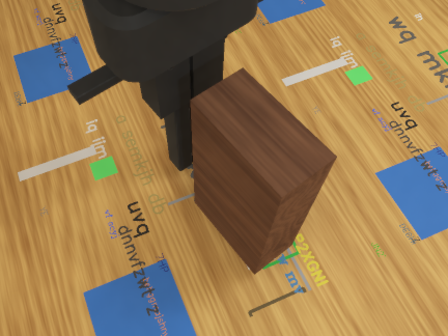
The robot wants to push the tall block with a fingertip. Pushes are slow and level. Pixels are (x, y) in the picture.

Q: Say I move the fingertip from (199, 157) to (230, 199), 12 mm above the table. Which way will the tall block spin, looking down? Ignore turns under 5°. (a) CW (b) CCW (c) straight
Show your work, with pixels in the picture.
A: In the picture, it goes mostly down.
The center of mass is at (249, 184). Projected to the push's height, it's at (243, 216).
The push's line passes through the center of mass.
Pushing down, through the center of mass, slides it with almost no turn.
Answer: c
